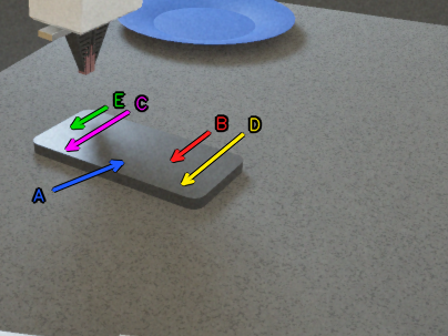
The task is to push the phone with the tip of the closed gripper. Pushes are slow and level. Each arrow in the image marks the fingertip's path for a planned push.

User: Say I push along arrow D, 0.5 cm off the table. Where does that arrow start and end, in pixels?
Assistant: From (242, 134) to (183, 183)

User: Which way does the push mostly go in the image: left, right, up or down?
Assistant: left

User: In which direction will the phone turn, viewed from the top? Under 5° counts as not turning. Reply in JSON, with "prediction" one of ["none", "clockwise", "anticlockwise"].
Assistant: {"prediction": "clockwise"}
